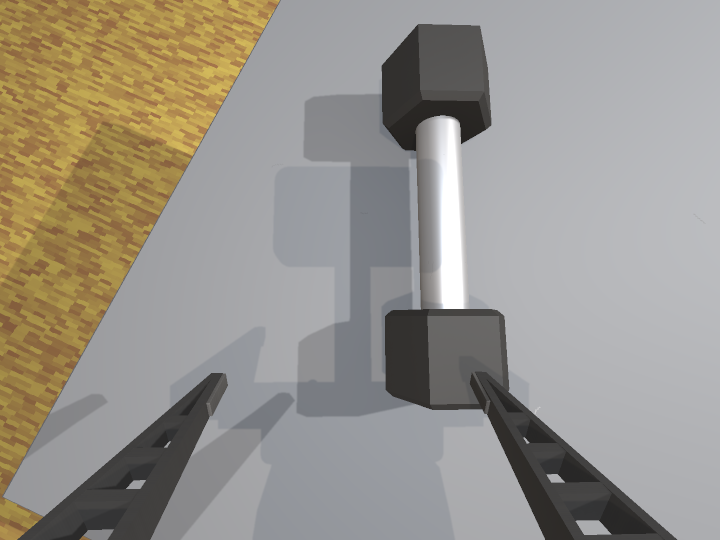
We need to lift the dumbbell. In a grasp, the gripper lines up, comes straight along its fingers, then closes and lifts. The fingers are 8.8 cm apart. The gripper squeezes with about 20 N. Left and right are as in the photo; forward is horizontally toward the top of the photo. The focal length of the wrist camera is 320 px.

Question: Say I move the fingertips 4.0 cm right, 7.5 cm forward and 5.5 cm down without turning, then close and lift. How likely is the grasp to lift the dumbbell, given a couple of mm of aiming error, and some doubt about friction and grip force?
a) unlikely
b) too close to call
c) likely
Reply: c

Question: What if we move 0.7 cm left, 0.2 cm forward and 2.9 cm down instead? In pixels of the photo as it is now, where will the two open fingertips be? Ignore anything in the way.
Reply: (236, 361) and (431, 360)

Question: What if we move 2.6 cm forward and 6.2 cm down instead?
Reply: (272, 309) and (427, 309)
